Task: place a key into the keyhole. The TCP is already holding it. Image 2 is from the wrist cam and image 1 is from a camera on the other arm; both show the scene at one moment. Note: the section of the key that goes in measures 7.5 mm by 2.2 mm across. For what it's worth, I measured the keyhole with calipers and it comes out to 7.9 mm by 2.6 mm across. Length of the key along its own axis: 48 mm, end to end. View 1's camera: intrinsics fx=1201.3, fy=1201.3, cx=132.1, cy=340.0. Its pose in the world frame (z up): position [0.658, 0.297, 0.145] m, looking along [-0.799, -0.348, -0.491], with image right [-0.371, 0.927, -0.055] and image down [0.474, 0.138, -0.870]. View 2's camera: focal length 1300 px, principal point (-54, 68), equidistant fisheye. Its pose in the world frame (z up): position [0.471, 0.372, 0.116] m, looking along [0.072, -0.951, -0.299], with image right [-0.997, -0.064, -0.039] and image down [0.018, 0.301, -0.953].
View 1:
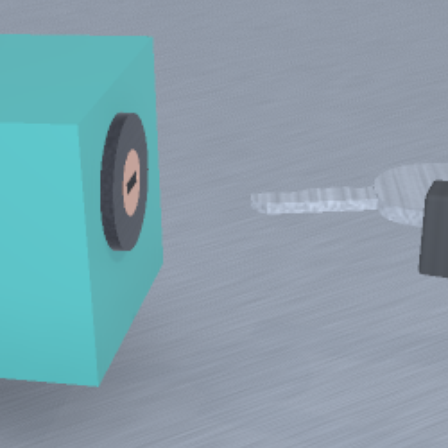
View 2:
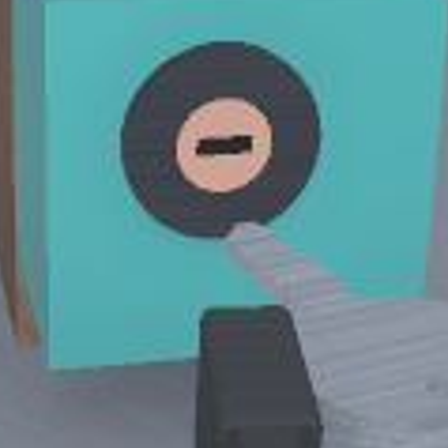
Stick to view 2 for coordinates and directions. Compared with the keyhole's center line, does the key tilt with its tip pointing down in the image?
Yes

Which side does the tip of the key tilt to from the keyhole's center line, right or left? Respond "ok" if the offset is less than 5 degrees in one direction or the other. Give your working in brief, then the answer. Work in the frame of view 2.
Tip at (244, 232)
30 mm back along its center line: (374, 342)
If it were straight, that would be at (325, 356)
The difference has a component of 48.8 px right
At about 9.36 px/mm, that's 48.8 / 9.36 = 5.2 mm
Its rear end leans asin(5.2 / 30) = 10° that way, so its tip points left
Answer: Left

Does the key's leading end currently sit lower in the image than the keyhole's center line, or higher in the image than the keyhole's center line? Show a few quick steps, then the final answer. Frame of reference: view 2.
Tip at (244, 232), keyhole at (224, 145)
Gap along the axis ≈ 25.4 mm
Pushed straight in, it lands at (193, 155)
Its miss has a component of 8.7 px down in the image
Scale that way ≈ 6.88 px/mm
Offset = 8.7 / 6.88 = 1.3 mm
Answer: Lower
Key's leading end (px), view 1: (251, 202)
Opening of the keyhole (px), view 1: (131, 182)
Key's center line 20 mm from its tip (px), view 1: (354, 197)
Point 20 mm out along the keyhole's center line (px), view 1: (227, 187)
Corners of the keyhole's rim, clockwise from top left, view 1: (136, 169), (136, 181), (127, 196), (126, 184)
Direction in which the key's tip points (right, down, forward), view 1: [-0.99, 0.03, 0.11]
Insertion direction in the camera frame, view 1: [-0.97, -0.08, 0.24]
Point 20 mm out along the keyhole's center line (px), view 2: (266, 202)
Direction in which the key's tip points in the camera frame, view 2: [-0.24, -0.26, 0.94]
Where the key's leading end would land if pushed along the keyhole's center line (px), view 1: (126, 195)
